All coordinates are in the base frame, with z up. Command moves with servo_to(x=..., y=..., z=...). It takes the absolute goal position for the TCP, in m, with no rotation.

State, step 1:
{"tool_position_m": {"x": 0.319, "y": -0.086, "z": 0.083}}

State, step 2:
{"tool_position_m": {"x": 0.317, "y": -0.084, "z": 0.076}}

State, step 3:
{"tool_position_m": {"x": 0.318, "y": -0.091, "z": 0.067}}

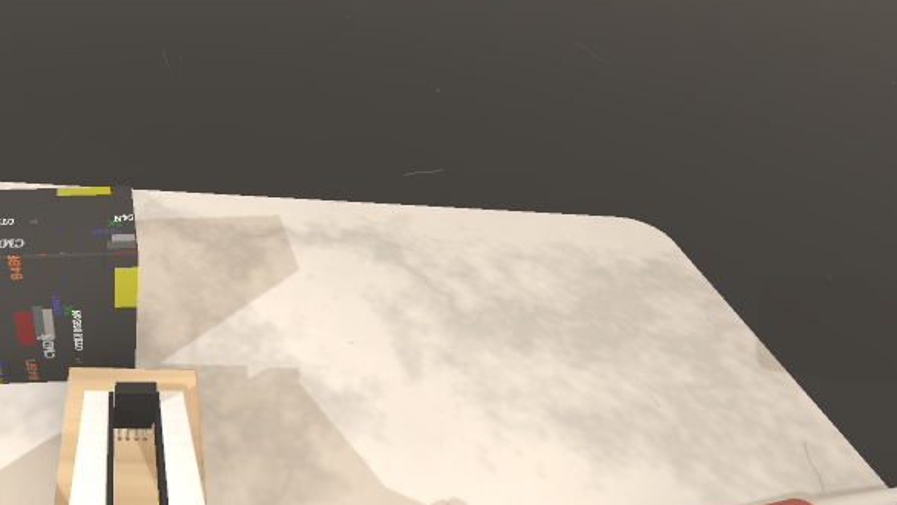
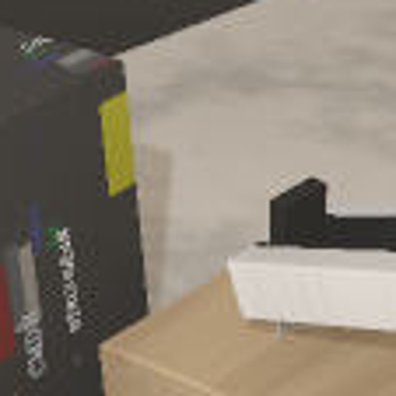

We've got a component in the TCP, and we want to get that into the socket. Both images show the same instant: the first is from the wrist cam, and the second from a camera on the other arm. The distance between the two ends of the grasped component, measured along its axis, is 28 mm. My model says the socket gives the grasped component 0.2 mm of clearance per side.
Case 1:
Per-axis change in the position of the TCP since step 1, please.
{"x": -0.001, "y": -0.005, "z": -0.016}
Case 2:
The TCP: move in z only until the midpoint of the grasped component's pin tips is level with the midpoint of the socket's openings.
servo_to(x=0.318, y=-0.091, z=0.065)
